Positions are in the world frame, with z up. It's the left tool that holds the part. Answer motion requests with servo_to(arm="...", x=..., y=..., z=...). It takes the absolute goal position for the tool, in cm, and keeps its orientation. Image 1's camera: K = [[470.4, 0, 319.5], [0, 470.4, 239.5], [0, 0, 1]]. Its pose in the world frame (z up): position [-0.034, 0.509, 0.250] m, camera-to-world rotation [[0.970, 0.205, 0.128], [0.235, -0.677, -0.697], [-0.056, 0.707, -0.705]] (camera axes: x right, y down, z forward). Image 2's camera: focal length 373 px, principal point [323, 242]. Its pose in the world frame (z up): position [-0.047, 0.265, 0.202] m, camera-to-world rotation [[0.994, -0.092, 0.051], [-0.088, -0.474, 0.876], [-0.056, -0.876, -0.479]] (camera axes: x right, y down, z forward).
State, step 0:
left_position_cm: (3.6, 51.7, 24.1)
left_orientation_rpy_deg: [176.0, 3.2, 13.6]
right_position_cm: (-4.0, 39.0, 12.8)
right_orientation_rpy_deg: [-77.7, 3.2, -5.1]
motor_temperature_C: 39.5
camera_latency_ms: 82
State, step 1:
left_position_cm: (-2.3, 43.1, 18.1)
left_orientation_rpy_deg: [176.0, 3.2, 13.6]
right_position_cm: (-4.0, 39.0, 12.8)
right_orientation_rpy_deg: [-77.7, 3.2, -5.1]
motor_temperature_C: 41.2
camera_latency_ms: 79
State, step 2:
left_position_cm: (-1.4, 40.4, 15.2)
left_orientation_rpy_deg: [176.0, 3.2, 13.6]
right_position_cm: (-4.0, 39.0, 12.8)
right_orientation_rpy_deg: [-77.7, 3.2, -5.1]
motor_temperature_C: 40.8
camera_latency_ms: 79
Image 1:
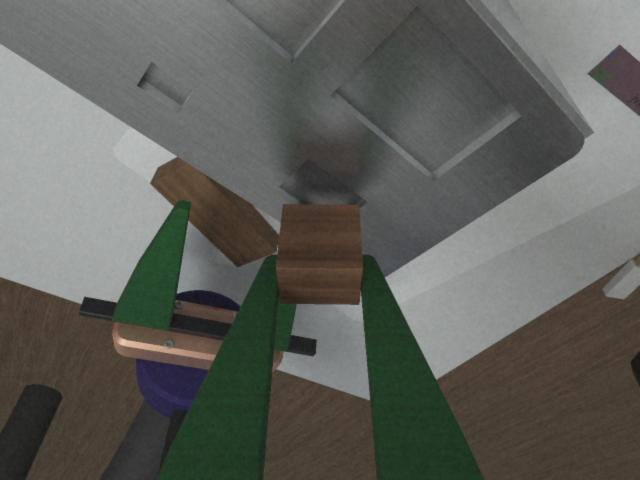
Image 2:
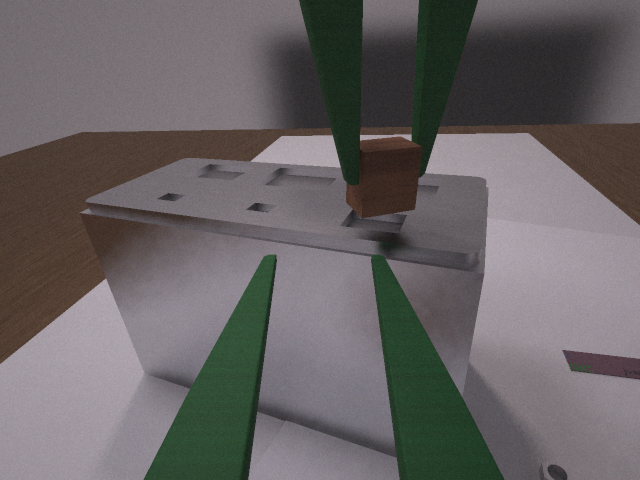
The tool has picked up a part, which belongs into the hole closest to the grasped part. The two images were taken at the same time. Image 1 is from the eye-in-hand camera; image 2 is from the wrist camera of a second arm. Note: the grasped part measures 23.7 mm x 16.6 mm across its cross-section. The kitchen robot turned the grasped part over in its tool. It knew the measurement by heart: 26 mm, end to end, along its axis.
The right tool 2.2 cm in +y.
servo_to(arm="right", x=-4.0, y=41.2, z=12.8)
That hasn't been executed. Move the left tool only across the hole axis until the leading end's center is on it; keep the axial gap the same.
servo_to(arm="left", x=-1.6, y=40.8, z=15.2)
